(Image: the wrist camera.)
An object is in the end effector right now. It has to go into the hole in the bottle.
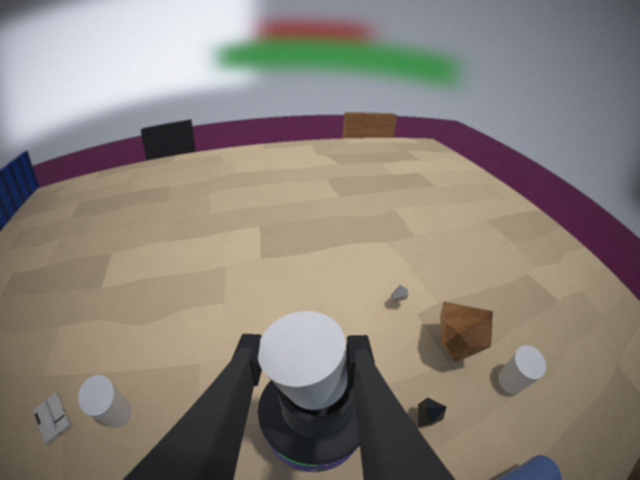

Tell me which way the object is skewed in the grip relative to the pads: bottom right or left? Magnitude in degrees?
10° right

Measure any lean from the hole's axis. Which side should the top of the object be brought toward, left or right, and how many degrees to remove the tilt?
Right, 12°

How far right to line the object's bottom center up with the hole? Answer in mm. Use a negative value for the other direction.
1.0

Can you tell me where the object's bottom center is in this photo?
[315, 380]

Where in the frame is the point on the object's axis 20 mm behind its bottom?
[306, 360]

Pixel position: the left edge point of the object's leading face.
[285, 380]

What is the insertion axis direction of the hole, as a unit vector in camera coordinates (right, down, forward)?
[-0.04, 0.79, 0.61]

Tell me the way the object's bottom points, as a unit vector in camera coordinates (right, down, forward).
[0.17, 0.78, 0.60]

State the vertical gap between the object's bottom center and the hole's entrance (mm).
4.3

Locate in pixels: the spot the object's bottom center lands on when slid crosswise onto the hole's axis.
[318, 380]

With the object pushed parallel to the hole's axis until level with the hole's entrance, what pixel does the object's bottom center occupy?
[315, 384]
